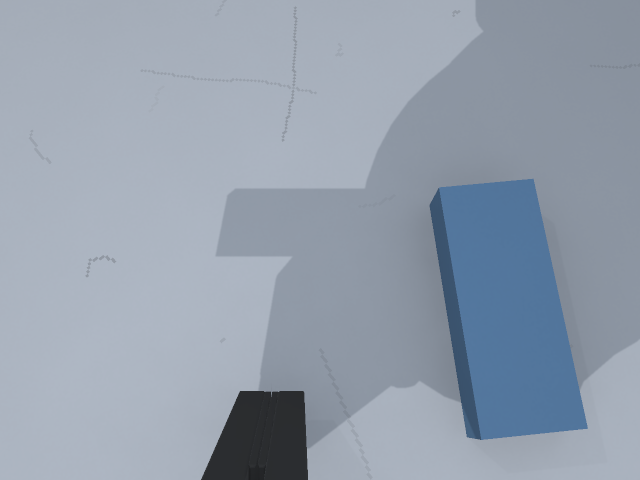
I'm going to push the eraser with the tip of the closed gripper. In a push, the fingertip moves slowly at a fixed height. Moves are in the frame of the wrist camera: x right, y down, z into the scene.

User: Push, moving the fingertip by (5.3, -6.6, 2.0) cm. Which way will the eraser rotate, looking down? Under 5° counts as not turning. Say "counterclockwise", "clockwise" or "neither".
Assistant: clockwise

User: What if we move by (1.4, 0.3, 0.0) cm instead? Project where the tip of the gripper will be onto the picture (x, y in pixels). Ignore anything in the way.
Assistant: (337, 442)
